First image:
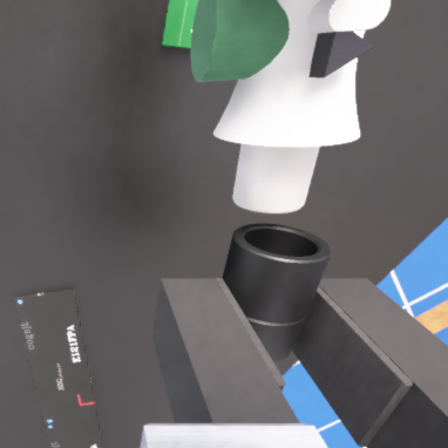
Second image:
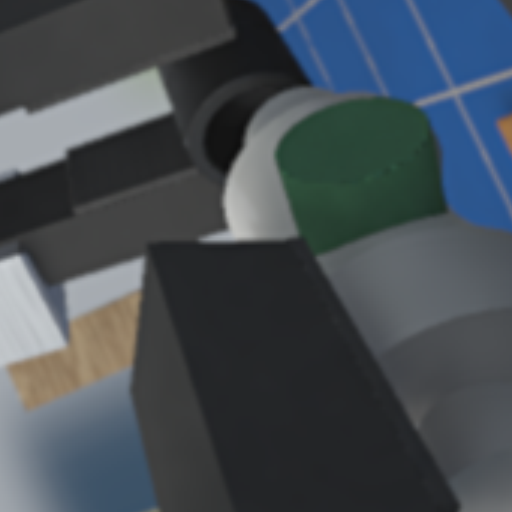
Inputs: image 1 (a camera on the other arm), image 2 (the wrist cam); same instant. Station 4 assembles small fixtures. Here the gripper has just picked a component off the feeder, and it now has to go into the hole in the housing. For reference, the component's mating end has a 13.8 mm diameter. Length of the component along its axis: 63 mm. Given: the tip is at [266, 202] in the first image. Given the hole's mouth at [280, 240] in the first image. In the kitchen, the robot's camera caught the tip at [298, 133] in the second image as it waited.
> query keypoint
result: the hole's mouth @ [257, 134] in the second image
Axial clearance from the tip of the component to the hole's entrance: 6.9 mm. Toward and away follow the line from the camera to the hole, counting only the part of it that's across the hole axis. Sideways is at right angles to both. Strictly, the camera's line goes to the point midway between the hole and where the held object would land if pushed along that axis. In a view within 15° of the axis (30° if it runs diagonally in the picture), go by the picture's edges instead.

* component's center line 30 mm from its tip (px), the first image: [302, 34]
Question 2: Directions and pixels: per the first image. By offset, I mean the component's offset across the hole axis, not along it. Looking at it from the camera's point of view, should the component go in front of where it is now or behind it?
front
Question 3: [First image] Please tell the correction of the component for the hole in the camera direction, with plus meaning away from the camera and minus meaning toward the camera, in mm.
-2.2 mm
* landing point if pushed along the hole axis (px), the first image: [258, 231]
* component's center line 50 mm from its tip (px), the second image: [463, 400]
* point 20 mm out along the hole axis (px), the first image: [311, 142]
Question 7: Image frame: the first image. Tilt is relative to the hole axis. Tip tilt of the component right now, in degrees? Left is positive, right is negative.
-3°
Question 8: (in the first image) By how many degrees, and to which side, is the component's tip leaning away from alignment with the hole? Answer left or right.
3 degrees, right
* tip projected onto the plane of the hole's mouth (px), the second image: [283, 107]
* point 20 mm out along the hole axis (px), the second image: [300, 220]
